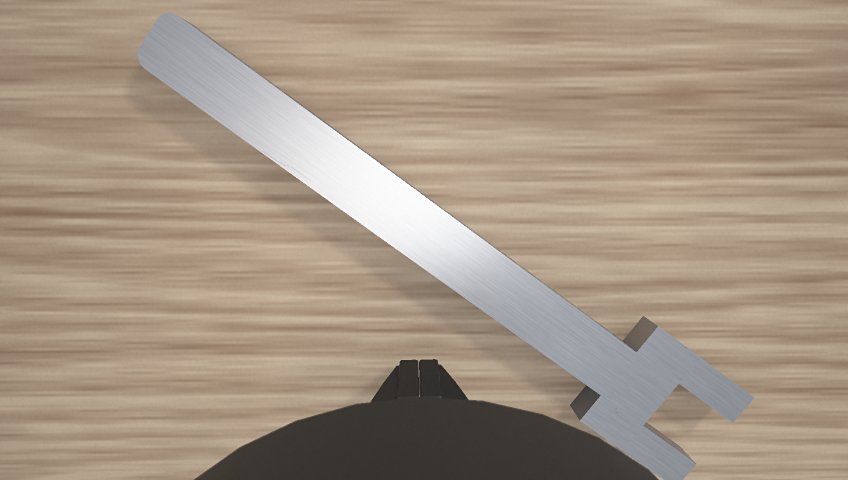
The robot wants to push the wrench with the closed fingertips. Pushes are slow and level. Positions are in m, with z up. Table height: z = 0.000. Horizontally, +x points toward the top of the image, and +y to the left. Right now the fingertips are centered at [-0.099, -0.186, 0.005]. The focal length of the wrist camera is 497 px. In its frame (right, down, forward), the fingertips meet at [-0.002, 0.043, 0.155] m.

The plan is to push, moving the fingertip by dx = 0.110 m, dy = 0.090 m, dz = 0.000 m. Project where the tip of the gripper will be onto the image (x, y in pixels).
[88, 0]

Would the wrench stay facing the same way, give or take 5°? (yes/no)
yes
